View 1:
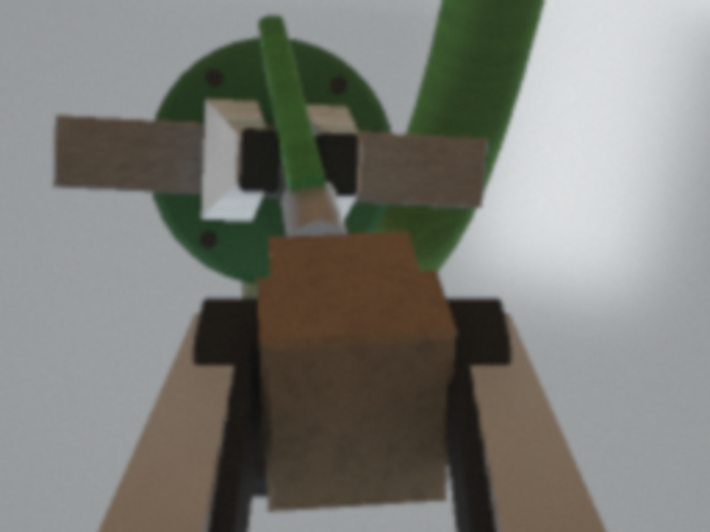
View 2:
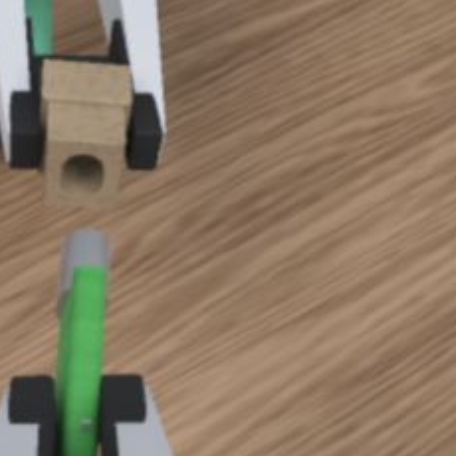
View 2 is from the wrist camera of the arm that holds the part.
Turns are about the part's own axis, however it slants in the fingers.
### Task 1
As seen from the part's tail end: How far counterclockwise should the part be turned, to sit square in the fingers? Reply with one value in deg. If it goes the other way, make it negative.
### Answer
+12
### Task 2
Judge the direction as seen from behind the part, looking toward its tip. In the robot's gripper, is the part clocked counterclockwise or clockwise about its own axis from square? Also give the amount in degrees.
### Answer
clockwise, 12 deg
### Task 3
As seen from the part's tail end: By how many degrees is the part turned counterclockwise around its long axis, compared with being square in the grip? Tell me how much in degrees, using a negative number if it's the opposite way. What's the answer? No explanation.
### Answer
-12
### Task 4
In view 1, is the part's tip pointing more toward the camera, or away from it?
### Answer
toward
